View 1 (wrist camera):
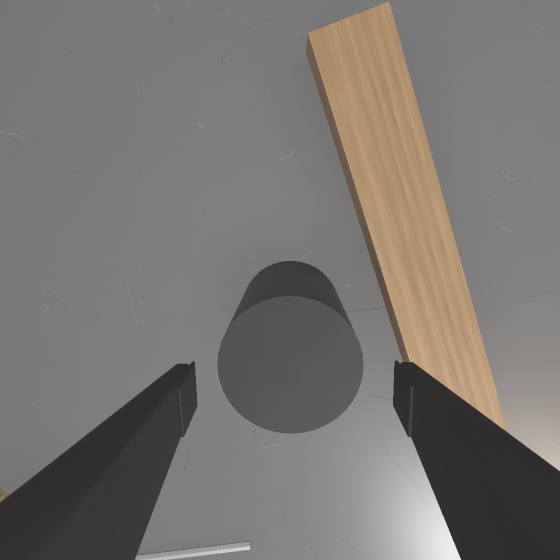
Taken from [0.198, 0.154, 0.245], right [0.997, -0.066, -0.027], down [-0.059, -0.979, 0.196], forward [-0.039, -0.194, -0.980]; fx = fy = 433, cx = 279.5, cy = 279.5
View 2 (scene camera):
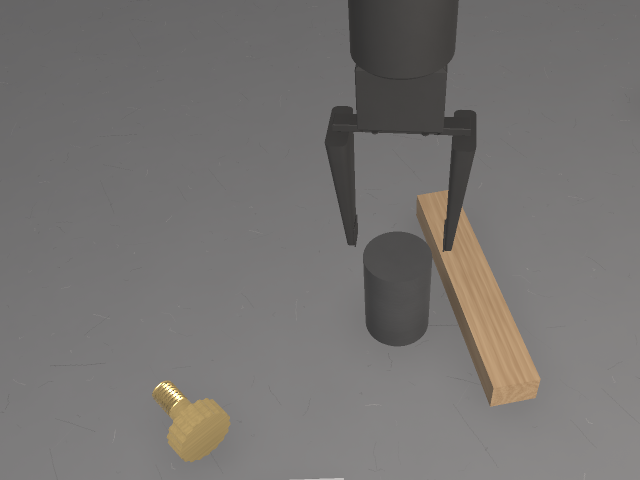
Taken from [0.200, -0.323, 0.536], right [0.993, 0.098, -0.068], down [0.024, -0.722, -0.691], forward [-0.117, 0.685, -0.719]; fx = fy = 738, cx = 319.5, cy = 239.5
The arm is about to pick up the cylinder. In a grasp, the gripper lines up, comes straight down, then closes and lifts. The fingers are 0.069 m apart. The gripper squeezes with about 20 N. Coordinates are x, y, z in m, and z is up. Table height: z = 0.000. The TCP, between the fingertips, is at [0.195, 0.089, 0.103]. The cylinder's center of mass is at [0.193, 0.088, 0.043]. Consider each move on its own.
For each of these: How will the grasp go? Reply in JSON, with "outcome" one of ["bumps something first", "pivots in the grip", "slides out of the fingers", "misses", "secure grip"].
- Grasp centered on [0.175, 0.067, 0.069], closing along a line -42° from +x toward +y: {"outcome": "slides out of the fingers"}
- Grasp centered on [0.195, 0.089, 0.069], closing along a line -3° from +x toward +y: {"outcome": "secure grip"}
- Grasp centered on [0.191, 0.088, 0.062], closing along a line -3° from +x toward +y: {"outcome": "secure grip"}
